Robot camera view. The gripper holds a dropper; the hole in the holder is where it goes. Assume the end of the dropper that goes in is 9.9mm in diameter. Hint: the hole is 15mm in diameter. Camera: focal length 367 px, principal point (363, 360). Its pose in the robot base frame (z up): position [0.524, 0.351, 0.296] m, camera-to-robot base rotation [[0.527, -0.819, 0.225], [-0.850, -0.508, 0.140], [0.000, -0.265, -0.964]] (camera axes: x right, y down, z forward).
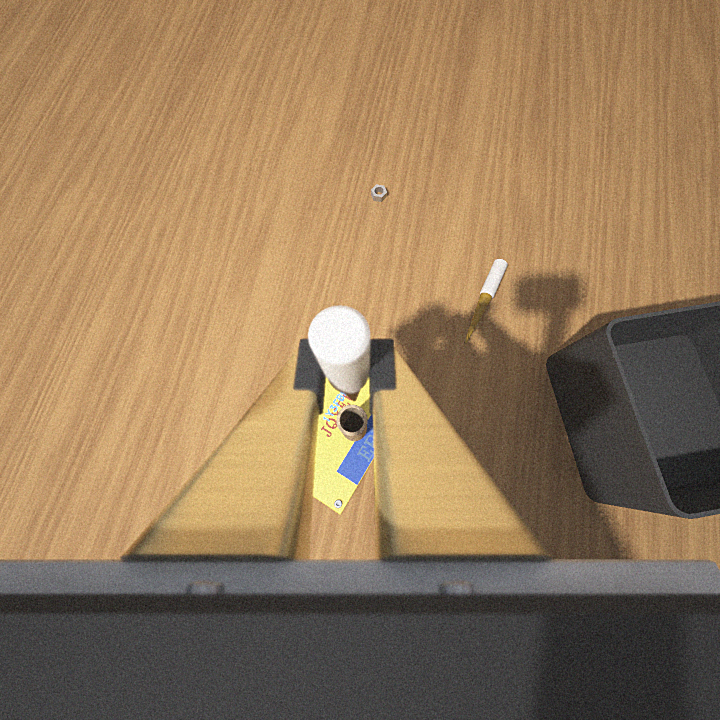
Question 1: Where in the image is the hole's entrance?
(351, 419)

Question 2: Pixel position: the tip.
(354, 399)

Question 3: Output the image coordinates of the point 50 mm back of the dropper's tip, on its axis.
(347, 370)

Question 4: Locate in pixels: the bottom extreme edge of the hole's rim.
(351, 432)

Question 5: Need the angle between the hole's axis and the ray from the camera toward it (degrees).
6°

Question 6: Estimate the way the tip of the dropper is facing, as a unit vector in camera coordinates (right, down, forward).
[0.01, 0.26, 0.97]

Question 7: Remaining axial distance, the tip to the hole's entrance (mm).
Unclear from nearly end-on: probably 61 to 85 mm. A look from the side would help.

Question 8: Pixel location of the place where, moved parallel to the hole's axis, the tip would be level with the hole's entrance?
(357, 420)

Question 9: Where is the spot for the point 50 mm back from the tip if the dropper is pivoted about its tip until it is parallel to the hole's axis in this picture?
(349, 369)

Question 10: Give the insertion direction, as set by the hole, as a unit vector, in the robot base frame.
[0.00, 0.00, -1.00]

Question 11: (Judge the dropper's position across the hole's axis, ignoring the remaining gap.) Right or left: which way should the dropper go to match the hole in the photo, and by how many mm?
Left, 3.4 mm

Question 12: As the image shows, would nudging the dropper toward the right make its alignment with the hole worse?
Yes

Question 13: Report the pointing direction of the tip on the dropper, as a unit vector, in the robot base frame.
[0.01, 0.00, -1.00]

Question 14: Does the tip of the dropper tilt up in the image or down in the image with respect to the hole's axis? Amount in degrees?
up, 1°

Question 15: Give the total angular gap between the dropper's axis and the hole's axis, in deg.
1°
